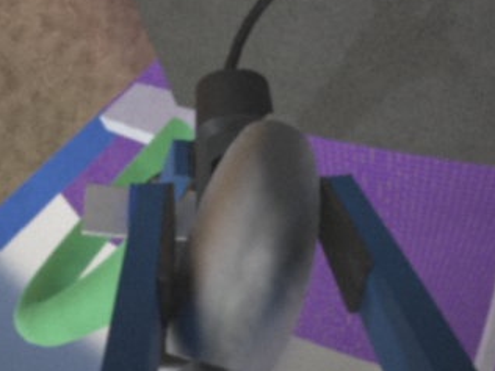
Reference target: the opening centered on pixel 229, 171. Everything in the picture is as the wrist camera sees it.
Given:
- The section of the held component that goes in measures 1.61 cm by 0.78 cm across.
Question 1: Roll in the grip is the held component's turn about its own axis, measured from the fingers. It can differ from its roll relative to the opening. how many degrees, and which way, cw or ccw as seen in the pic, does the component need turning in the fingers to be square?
11° cw
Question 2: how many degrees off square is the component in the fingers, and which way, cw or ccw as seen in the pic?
11° ccw
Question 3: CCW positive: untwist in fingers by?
-11°
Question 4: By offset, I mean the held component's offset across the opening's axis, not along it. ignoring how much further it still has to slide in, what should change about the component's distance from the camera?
make it farther
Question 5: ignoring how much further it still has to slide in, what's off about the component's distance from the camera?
it's too close
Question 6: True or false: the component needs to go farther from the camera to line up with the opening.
True
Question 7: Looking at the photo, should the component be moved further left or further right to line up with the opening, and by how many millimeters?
Further left, 13 mm
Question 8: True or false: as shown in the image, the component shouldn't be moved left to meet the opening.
False
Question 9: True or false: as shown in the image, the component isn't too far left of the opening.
True
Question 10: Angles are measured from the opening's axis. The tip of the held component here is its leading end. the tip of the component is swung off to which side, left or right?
right
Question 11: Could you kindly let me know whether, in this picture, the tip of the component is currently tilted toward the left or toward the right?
The tip is tilted toward the right.
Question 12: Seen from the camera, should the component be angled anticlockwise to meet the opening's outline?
No
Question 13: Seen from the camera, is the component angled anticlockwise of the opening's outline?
Yes
